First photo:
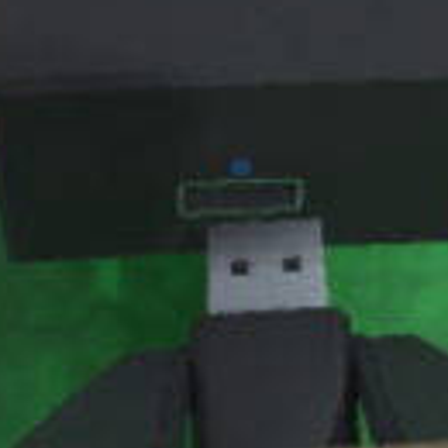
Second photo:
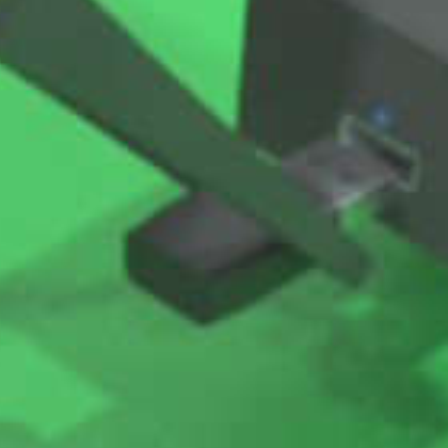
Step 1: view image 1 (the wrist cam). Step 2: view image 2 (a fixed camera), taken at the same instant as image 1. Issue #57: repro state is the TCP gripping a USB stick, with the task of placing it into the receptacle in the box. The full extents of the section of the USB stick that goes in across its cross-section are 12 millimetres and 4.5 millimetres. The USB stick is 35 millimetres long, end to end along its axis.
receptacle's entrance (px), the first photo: (240, 196)
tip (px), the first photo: (264, 233)
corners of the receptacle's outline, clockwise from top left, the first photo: (181, 185), (299, 179), (297, 208), (182, 213)
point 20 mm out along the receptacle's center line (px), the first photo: (252, 355)
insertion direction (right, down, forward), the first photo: [-0.11, -0.88, 0.45]
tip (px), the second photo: (361, 167)
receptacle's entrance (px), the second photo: (378, 152)
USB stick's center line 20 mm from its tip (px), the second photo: (252, 229)
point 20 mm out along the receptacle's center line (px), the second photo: (274, 213)
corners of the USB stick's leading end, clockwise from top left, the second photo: (327, 134), (397, 172), (394, 202), (326, 163)
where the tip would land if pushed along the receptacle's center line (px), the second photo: (391, 149)
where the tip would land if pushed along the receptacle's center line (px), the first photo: (260, 187)
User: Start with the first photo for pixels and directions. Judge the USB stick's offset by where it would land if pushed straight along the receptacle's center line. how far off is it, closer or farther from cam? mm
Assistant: closer, 1 mm
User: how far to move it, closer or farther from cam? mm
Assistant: farther, 1 mm
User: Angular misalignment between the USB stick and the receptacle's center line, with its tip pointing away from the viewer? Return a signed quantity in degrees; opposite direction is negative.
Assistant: -0.4
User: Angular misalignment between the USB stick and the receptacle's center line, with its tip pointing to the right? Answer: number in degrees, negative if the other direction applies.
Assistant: +1.0
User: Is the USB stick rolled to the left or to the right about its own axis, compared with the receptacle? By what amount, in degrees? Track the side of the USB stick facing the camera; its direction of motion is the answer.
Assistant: 3.0° left
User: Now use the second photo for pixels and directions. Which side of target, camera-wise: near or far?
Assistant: Near.
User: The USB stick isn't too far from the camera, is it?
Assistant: No, it isn't.
